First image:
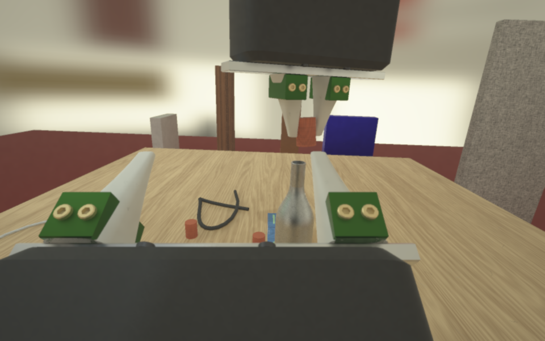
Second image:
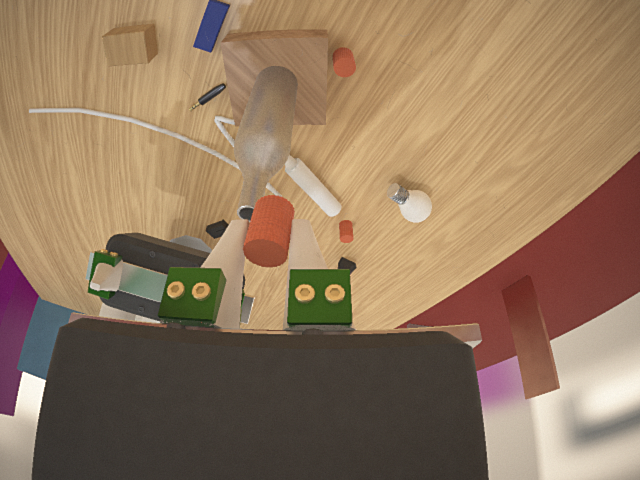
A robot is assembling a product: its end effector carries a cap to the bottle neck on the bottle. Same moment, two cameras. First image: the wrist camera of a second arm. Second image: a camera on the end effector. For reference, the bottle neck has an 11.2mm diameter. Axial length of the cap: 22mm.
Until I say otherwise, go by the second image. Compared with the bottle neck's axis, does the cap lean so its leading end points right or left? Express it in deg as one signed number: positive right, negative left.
5
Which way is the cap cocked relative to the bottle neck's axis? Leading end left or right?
right
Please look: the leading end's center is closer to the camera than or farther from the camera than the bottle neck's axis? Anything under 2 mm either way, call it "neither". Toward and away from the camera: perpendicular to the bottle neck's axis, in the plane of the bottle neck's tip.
closer
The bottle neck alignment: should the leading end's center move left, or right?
left
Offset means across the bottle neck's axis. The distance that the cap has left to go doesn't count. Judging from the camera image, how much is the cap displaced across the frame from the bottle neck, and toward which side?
10 mm toward the right
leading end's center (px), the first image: x=306, y=145
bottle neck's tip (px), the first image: x=298, y=162
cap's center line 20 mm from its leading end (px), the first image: x=305, y=120
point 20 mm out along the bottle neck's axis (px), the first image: x=300, y=136
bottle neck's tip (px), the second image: x=249, y=214
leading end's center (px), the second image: x=274, y=210
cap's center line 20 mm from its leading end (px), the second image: x=265, y=249
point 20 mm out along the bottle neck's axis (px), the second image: x=242, y=251
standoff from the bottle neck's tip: 10 mm
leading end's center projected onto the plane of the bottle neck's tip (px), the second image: x=276, y=192
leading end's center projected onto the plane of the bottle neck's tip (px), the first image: x=305, y=156
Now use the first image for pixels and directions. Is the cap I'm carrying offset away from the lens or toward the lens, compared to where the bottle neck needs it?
It's offset away from the lens.
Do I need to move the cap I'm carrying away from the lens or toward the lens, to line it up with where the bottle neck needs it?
I need to move it toward the lens.
